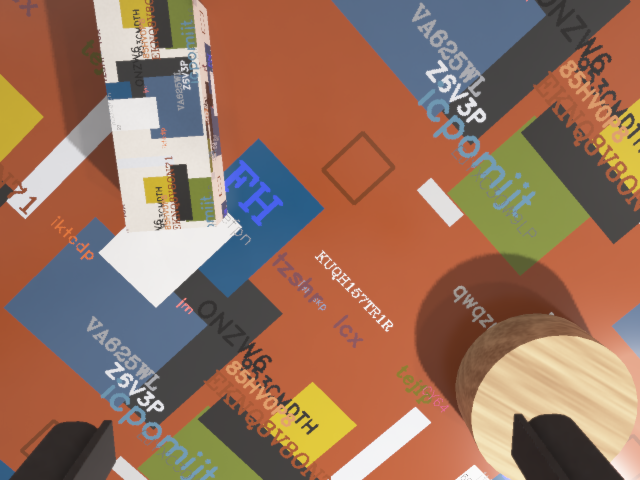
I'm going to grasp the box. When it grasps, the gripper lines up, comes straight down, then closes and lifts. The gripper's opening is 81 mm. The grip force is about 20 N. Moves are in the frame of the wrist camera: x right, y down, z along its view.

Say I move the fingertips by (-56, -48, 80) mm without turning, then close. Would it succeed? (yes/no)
yes
